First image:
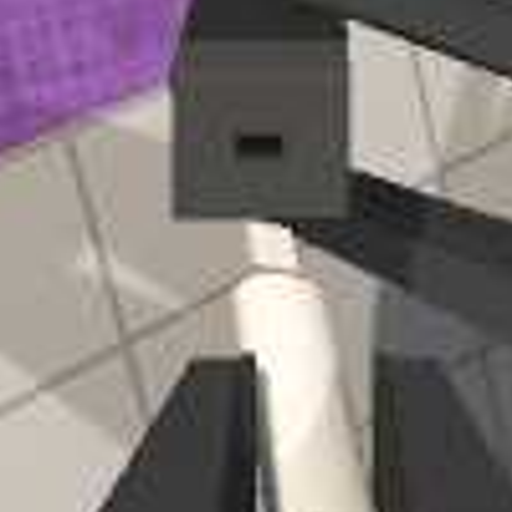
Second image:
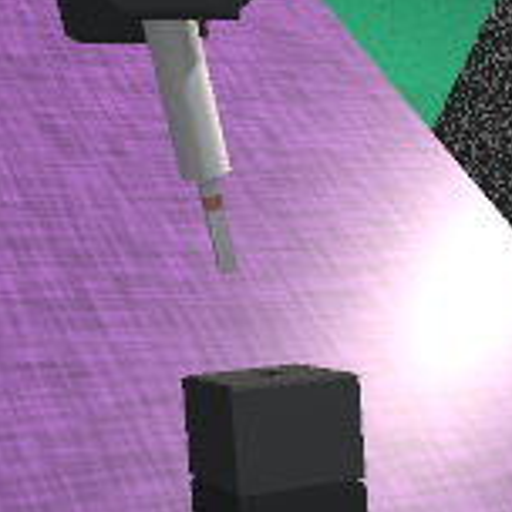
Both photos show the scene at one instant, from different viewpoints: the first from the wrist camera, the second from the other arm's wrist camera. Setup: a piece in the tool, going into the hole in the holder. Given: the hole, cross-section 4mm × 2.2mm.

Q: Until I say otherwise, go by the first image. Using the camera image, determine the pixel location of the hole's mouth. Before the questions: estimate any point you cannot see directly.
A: [260, 148]
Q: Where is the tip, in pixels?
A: [265, 232]
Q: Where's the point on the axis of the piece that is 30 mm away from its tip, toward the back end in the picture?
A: [314, 481]
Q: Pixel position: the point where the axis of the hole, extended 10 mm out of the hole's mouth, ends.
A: [256, 187]
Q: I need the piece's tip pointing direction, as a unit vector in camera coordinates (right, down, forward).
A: [-0.11, -0.46, 0.88]
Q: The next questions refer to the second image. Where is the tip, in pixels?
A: [228, 269]
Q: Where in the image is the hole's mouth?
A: [266, 374]
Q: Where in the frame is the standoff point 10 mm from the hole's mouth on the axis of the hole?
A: [259, 274]
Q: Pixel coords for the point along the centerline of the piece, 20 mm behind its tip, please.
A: [179, 63]
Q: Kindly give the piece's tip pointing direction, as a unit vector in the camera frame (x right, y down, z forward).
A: [0.21, 0.93, 0.31]
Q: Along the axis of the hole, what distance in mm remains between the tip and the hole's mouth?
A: 10.8 mm
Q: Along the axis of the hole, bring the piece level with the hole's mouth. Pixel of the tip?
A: [236, 378]
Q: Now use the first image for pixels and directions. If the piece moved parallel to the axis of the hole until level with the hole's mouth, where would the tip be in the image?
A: [268, 187]
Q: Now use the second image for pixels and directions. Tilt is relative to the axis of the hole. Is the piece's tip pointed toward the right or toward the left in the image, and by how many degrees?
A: Toward the right, 9°
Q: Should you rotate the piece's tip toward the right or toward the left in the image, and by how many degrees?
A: Toward the left, 9°
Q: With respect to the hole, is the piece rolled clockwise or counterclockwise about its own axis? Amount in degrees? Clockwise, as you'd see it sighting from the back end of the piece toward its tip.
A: Can't tell exactly from this view: somewhere between 28 degrees clockwise and 2 degrees counterclockwise. A closer look or another angle would help.
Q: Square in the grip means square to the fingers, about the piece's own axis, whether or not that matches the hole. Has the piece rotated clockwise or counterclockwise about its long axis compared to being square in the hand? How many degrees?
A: Can't tell exactly from this view: probably between 40 degrees clockwise and 11 degrees clockwise. A closer look or another angle would help.
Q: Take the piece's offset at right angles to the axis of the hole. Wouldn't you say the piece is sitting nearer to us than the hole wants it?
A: Yes
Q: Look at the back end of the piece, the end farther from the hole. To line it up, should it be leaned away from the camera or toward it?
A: Away
